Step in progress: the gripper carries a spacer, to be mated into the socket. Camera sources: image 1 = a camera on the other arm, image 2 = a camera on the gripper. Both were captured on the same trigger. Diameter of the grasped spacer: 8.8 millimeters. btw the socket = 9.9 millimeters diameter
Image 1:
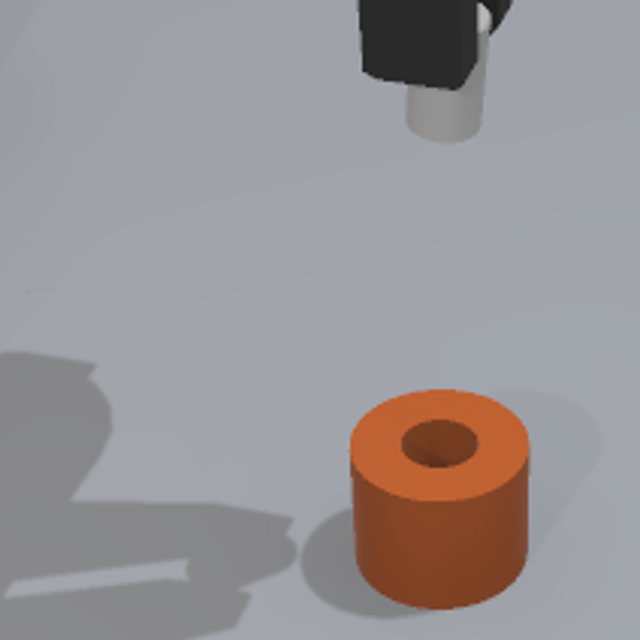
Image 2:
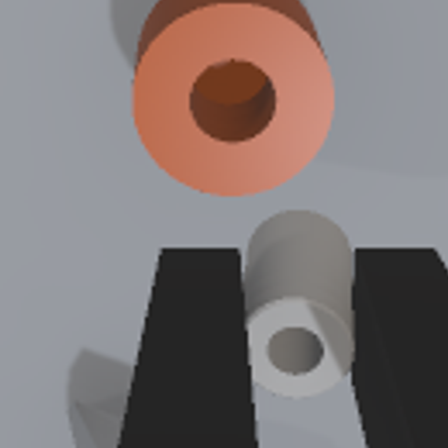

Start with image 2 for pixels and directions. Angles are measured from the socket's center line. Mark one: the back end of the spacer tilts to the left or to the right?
left

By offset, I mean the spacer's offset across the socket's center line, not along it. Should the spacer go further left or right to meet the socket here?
left

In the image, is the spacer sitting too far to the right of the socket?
Yes

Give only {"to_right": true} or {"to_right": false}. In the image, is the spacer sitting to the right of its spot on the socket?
{"to_right": true}

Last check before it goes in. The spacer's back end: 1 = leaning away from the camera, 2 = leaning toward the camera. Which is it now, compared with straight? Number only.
1
